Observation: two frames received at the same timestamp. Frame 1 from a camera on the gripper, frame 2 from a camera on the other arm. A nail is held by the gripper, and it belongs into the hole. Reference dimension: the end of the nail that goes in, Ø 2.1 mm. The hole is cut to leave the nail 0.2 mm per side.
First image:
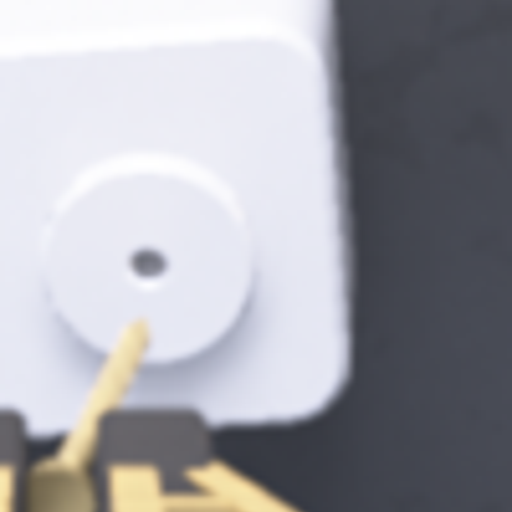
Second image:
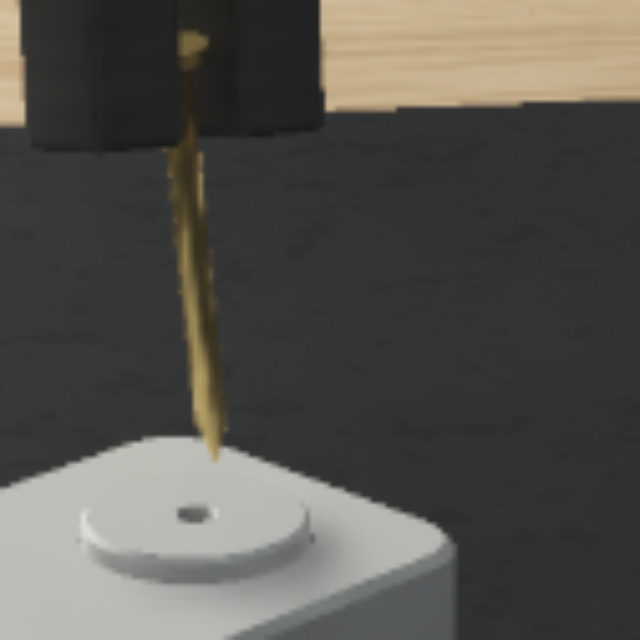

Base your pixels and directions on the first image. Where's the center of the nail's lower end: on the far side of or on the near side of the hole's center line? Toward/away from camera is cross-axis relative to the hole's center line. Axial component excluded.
Far side
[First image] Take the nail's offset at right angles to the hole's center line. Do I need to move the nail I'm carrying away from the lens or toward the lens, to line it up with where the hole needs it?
I need to move it toward the lens.
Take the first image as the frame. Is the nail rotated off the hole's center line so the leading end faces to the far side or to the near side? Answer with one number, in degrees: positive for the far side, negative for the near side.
-1
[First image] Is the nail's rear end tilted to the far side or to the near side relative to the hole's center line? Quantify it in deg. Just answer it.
Far side, 1 deg
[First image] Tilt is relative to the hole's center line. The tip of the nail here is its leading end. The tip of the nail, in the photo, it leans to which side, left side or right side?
right
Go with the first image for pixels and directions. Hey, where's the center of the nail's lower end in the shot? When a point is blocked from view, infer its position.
(145, 318)
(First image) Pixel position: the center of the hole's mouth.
(147, 267)
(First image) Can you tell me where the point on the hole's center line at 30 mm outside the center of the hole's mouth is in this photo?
(109, 447)
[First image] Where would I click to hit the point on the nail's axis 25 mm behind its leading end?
(70, 472)
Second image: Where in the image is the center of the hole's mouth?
(195, 513)
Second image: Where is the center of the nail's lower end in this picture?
(215, 461)
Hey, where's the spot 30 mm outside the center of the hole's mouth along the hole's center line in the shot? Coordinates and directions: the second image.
(187, 79)
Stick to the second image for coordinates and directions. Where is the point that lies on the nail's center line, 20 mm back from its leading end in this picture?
(185, 179)
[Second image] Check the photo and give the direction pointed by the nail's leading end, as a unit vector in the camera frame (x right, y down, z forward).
[0.10, 0.94, 0.34]
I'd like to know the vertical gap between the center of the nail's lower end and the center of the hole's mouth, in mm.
4.3 mm
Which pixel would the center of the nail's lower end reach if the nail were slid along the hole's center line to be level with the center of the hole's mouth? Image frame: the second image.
(216, 522)
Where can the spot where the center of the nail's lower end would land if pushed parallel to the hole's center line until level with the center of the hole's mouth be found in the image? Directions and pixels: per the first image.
(150, 294)
